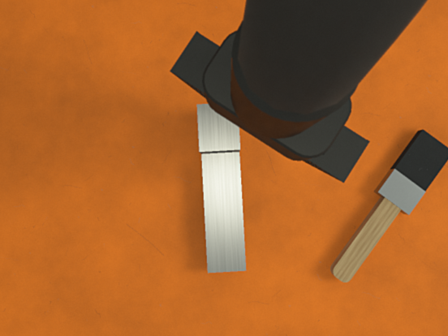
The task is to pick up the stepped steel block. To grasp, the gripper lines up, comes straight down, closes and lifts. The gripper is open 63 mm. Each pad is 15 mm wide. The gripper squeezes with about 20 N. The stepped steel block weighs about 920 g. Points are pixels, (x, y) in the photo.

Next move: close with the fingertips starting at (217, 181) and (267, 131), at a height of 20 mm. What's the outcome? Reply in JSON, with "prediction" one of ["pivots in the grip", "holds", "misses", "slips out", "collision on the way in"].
{"prediction": "slips out"}
